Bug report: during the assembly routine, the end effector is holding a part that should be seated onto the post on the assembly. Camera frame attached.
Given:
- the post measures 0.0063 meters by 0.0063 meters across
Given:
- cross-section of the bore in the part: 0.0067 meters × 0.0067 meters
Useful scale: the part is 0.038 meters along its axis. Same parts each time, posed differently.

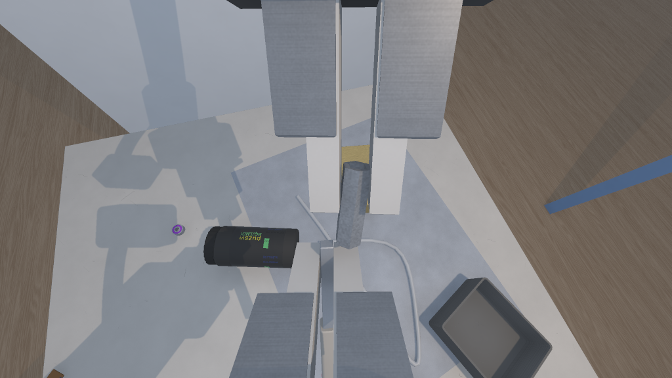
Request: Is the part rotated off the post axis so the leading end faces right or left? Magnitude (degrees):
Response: 5° left
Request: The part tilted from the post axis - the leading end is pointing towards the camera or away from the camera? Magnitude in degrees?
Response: 1° away
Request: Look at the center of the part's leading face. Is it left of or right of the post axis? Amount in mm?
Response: 10.0 mm right
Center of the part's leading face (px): x=347, y=241
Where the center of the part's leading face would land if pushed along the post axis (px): x=347, y=242

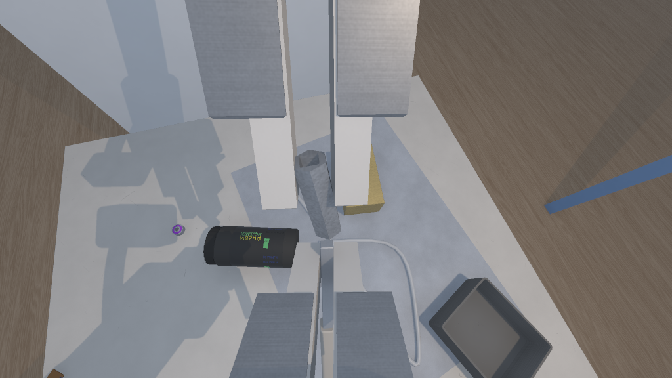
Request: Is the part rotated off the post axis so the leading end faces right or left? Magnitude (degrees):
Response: 9° right
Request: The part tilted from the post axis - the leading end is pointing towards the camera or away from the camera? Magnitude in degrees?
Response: 19° away
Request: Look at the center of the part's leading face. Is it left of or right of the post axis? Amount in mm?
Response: 1.0 mm right
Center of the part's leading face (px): x=328, y=228
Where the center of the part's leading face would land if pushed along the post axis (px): x=328, y=247

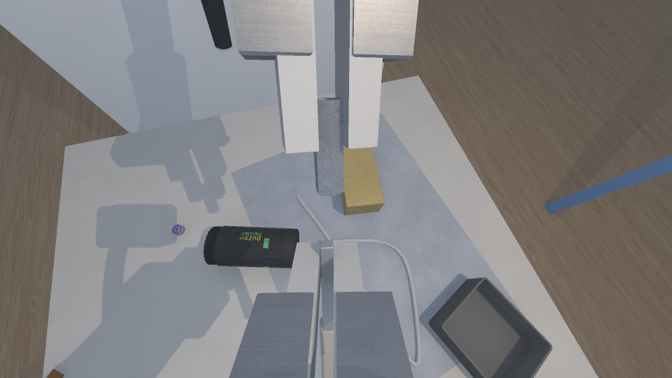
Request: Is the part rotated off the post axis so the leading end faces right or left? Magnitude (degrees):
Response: 1° right
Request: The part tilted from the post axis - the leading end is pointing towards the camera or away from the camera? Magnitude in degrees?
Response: 0°
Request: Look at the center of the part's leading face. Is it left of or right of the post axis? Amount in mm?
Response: 2.0 mm right
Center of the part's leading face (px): x=329, y=190
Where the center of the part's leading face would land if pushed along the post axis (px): x=330, y=240

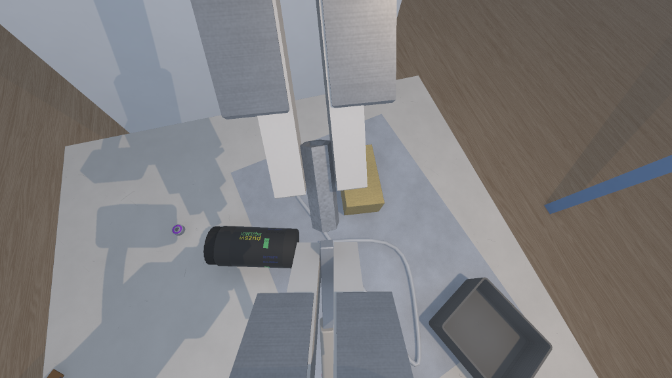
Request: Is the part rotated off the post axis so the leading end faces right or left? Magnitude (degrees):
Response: 5° right
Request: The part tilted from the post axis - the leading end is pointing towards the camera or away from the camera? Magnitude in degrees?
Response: 0°
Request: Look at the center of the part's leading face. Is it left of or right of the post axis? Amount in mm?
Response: 0.0 mm
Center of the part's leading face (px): x=326, y=225
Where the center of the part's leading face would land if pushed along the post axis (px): x=326, y=243

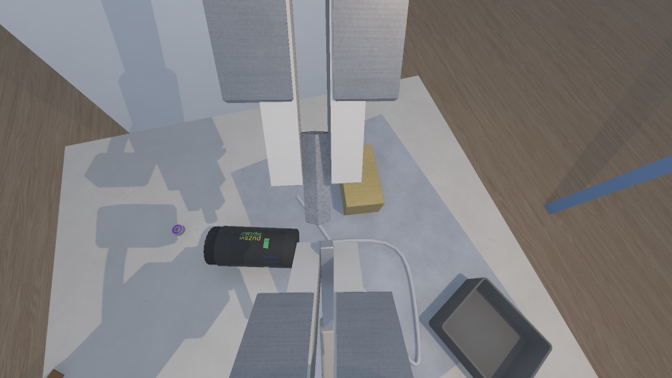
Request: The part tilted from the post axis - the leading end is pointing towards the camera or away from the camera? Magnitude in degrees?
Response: 5° towards
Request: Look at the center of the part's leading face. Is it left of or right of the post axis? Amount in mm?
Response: 3.6 mm left
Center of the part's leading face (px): x=318, y=218
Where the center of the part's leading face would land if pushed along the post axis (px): x=319, y=244

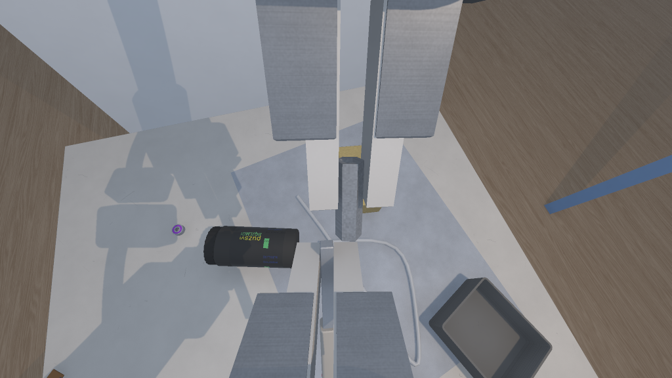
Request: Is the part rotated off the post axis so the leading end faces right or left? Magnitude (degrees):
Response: 0°
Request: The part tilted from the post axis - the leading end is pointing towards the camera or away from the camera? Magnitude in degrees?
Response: 1° towards
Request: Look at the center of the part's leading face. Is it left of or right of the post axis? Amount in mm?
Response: 10.5 mm right
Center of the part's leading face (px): x=348, y=235
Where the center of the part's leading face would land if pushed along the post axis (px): x=348, y=237

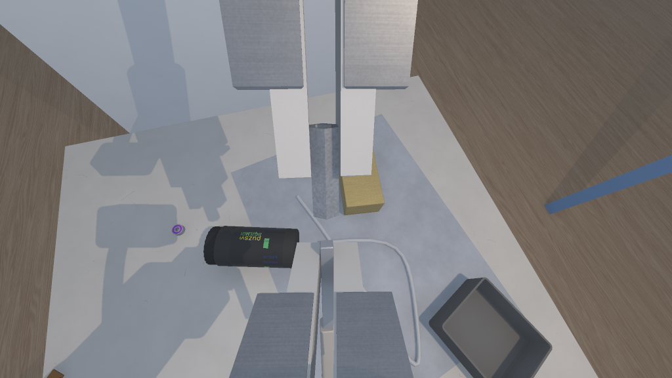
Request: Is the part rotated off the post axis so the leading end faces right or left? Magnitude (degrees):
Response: 0°
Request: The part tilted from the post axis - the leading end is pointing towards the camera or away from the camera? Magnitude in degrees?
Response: 0°
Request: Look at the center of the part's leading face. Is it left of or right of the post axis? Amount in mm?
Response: 0.0 mm
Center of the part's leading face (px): x=325, y=212
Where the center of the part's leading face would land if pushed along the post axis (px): x=326, y=243

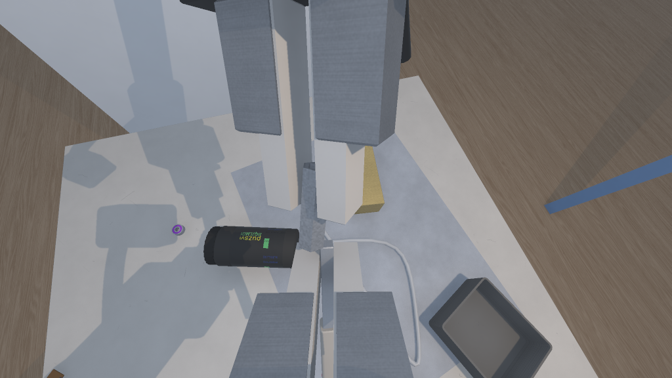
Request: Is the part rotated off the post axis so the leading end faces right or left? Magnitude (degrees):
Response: 6° left
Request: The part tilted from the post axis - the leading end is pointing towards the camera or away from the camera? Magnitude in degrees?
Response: 1° towards
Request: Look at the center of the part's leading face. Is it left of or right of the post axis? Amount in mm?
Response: 7.2 mm left
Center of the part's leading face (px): x=311, y=244
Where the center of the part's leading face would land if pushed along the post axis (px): x=311, y=245
